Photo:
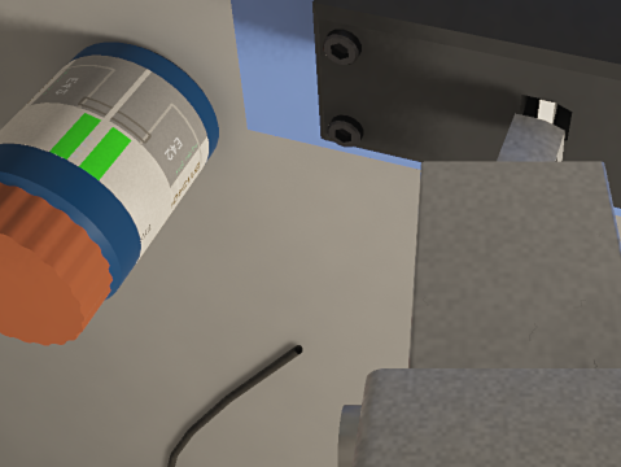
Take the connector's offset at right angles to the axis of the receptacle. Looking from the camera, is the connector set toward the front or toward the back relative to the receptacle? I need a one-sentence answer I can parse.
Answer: It is set toward the front.

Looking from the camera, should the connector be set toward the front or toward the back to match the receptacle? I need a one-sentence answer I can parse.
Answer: It should be set toward the back.

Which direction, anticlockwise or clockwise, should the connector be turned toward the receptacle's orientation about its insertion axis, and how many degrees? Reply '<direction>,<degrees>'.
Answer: clockwise,3

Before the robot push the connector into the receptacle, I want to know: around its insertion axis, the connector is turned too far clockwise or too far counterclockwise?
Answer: Too far counterclockwise

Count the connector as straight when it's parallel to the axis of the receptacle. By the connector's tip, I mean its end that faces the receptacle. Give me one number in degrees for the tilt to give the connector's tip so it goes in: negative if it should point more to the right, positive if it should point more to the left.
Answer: +3°
